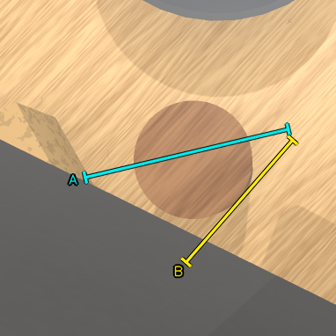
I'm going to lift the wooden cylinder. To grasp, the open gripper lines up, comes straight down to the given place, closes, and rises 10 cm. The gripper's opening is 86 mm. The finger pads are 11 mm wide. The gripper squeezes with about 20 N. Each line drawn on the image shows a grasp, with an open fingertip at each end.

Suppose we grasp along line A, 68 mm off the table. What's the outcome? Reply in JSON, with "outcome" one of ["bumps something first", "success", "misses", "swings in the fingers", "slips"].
{"outcome": "misses"}
